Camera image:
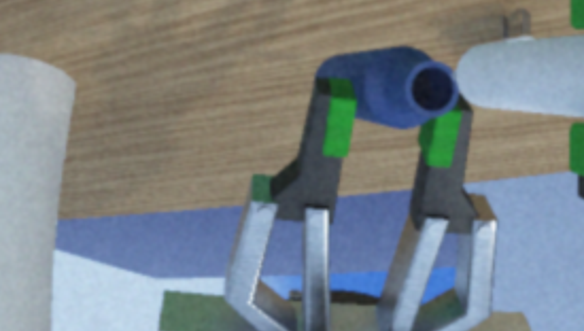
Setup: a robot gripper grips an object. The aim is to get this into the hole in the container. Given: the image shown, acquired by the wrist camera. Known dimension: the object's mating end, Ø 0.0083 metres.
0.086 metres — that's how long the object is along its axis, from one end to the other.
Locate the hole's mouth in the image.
x=432, y=89
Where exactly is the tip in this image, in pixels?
x=455, y=75
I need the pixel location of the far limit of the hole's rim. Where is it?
x=453, y=89
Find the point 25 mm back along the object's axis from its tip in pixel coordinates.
x=495, y=75
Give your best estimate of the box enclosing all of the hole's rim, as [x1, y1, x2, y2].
[411, 67, 453, 111]
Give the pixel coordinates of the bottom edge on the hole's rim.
x=432, y=111
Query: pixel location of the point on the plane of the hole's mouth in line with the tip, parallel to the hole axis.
x=441, y=75
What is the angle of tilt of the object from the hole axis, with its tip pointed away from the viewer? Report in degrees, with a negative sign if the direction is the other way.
0
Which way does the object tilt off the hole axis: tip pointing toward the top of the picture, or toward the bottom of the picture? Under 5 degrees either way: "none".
none
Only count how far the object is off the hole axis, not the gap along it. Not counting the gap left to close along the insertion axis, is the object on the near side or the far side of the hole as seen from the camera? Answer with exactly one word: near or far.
far
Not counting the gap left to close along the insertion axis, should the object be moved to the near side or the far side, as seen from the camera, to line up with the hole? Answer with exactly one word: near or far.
near
